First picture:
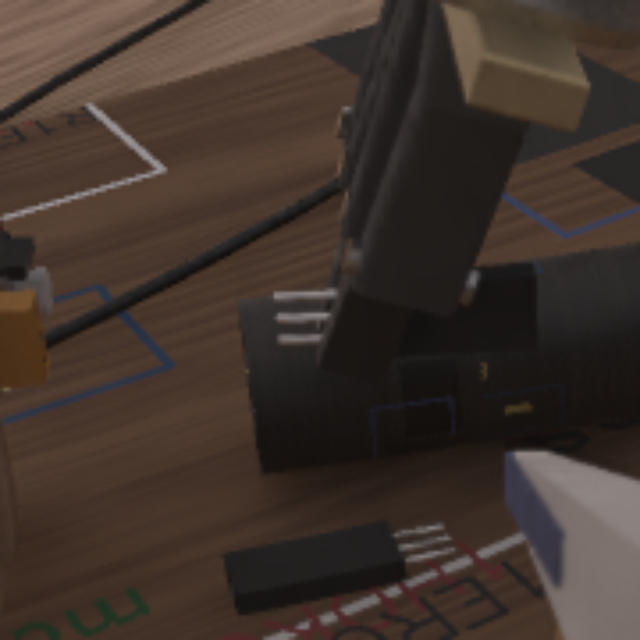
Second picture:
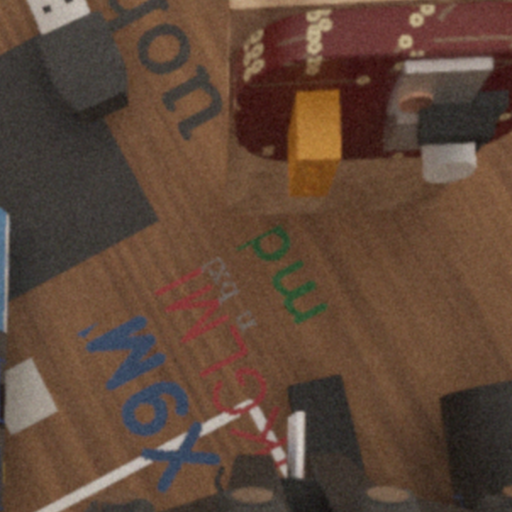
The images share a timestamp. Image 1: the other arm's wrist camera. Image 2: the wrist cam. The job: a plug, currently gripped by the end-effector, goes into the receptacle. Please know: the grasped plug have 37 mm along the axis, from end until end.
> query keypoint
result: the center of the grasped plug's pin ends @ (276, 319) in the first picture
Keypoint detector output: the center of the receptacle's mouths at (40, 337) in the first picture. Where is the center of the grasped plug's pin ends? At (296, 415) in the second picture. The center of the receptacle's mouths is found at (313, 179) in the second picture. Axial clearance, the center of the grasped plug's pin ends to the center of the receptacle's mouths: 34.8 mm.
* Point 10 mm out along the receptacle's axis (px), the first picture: (107, 332)
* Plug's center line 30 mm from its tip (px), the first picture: (488, 308)
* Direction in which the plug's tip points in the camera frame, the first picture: [-1.00, 0.06, 0.07]
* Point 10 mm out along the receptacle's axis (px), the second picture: (315, 245)
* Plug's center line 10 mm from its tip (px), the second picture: (294, 486)
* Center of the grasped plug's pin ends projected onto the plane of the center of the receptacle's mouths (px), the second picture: (291, 173)
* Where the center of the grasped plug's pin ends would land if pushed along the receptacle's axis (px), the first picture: (35, 337)
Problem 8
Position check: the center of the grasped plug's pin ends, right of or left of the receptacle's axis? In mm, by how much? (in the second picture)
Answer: Left, 3.2 mm
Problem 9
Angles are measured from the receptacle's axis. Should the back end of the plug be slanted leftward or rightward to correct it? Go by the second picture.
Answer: It should be slanted rightward.
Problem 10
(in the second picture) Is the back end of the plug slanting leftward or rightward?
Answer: It slants leftward.
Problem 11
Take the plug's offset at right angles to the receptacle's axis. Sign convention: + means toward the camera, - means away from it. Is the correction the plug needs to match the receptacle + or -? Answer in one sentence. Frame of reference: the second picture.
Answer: The correction is -.
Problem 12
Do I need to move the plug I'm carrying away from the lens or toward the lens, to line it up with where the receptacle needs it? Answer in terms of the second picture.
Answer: I need to move it away from the lens.
